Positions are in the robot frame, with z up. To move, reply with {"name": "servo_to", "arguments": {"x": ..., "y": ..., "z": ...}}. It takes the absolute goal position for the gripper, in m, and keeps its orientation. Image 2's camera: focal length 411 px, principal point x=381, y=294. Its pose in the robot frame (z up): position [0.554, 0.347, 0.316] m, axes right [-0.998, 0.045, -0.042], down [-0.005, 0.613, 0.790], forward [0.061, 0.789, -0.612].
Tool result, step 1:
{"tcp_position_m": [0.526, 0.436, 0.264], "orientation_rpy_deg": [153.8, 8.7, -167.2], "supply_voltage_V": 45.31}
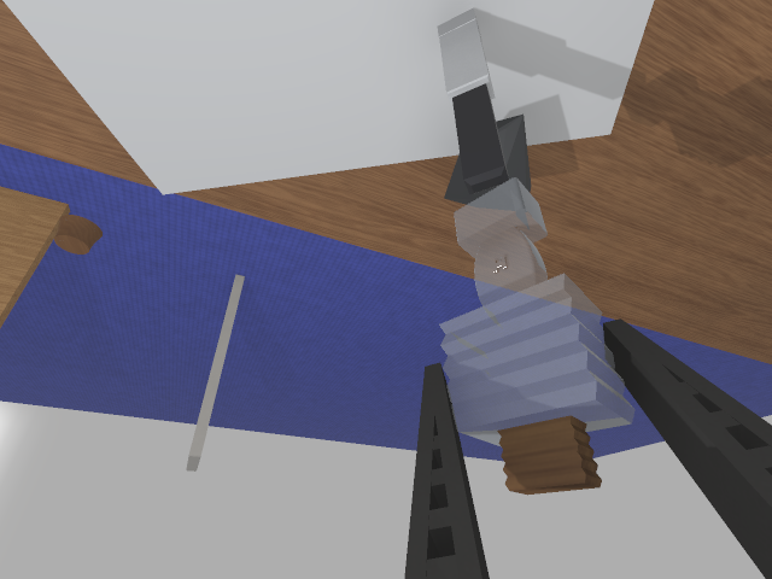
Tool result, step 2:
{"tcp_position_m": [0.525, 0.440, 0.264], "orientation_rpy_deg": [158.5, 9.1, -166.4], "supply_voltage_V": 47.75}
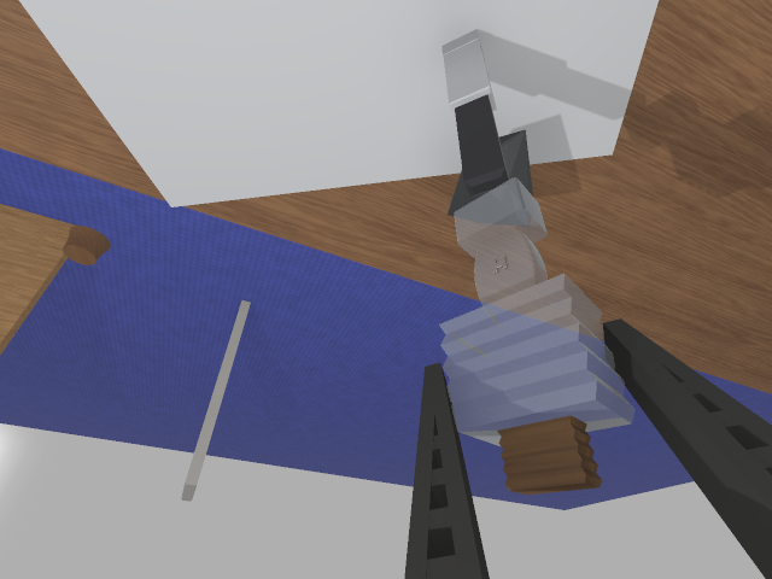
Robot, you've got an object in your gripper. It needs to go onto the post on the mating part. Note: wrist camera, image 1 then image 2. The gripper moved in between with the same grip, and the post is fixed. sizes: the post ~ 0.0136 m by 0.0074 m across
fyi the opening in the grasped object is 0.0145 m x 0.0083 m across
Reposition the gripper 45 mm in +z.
{"name": "servo_to", "arguments": {"x": 0.525, "y": 0.440, "z": 0.309}}

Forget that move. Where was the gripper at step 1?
[0.526, 0.436, 0.264]
